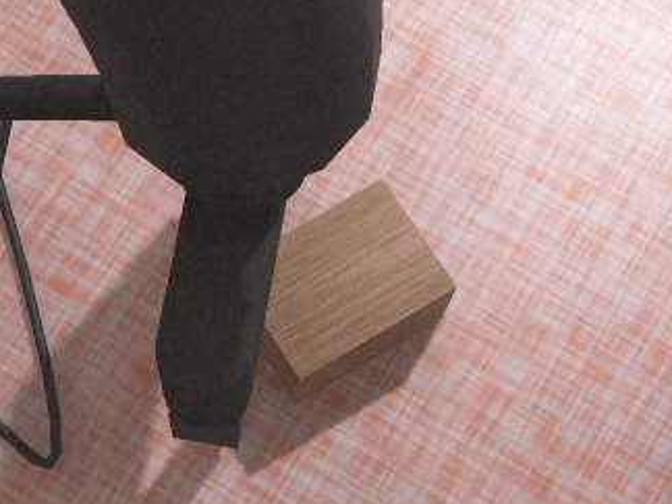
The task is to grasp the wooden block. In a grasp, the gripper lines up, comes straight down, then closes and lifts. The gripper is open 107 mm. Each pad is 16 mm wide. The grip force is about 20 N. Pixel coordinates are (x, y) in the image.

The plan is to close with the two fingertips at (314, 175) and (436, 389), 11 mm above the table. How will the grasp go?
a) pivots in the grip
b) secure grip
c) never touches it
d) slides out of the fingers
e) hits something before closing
b
